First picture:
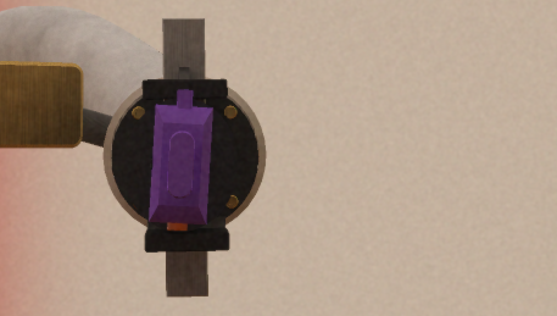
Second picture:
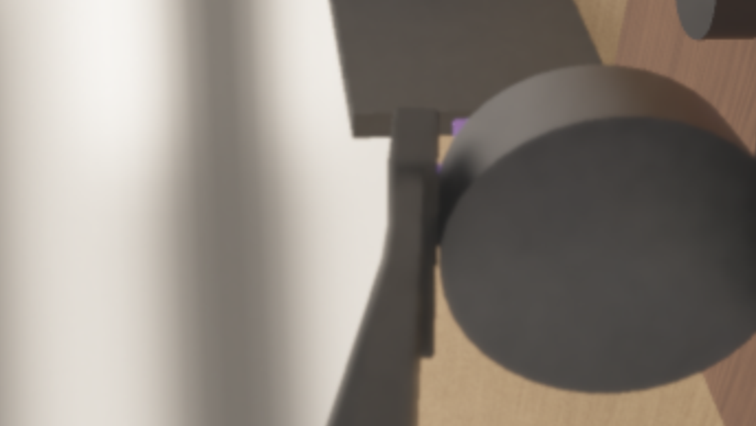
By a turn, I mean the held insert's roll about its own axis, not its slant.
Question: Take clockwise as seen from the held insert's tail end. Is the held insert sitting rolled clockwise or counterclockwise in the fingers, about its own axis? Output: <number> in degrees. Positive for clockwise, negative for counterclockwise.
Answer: -4
